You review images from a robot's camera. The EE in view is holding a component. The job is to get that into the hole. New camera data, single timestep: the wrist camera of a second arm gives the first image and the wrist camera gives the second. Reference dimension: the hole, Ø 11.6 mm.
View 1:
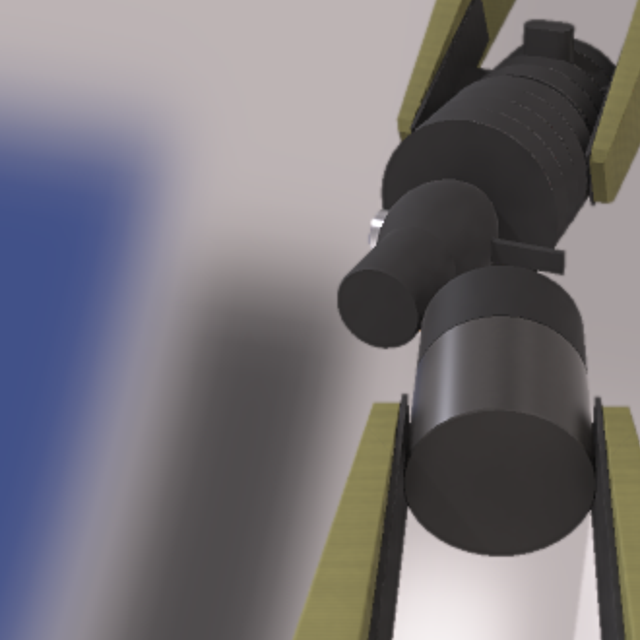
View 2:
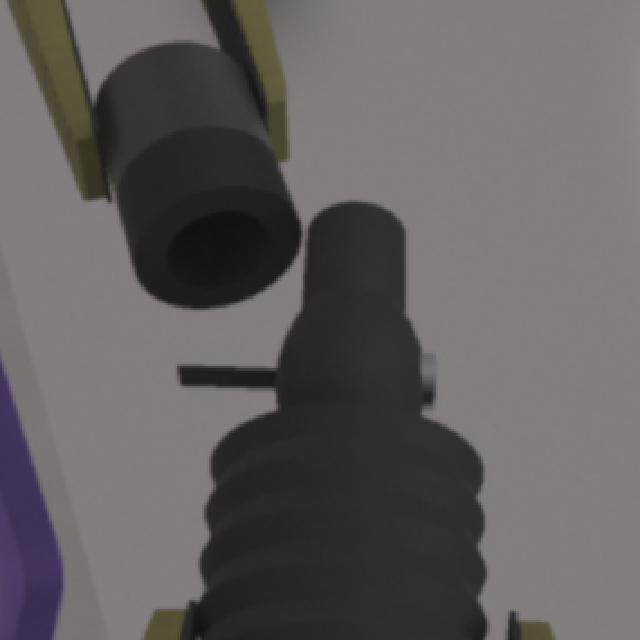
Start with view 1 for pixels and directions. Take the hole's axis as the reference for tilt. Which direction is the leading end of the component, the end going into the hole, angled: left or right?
left
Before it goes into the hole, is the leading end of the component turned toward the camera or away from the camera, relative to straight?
toward
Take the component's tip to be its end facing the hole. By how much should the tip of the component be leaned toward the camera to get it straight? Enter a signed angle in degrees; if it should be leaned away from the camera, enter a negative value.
-3°
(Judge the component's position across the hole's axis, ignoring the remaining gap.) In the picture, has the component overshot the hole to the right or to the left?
It has overshot to the left.
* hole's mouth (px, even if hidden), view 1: [502, 334]
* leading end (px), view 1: [377, 309]
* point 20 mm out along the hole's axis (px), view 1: [504, 243]
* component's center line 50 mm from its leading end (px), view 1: [513, 157]
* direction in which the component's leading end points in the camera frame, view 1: [-0.32, 0.34, -0.88]
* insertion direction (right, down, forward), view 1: [0.00, 0.44, -0.90]
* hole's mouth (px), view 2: [219, 250]
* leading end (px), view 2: [356, 232]
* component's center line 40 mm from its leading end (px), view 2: [342, 572]
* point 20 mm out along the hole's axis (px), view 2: [264, 392]
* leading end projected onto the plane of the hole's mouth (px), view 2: [349, 214]
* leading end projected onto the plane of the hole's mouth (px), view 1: [374, 323]
